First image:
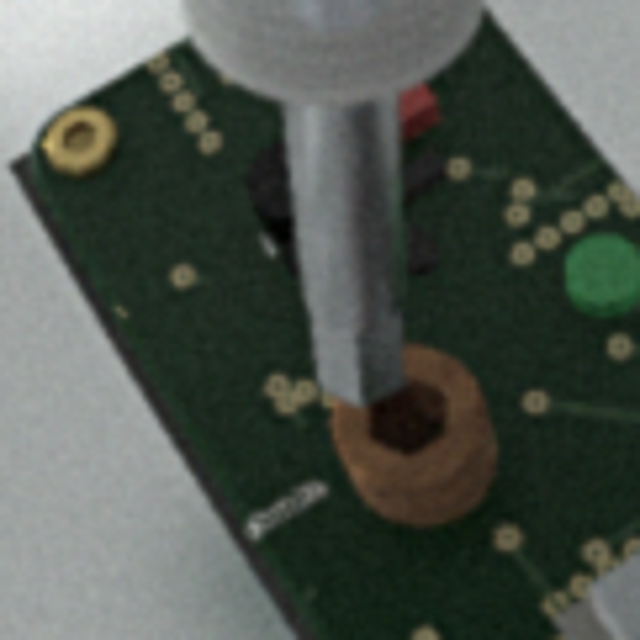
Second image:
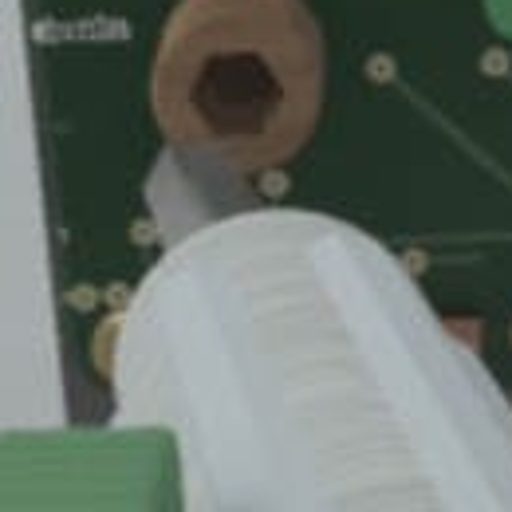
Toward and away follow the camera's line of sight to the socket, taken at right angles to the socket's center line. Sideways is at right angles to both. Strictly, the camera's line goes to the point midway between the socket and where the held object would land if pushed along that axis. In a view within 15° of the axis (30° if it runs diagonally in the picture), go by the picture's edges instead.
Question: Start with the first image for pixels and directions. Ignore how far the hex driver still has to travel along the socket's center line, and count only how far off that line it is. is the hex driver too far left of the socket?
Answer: yes
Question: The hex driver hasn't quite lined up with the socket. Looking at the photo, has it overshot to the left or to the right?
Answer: It has overshot to the left.
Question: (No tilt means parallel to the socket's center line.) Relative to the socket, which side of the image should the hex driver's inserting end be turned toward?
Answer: Right
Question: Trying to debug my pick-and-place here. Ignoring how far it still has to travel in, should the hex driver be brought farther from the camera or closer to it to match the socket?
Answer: Farther
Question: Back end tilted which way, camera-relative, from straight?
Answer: Away from the camera.
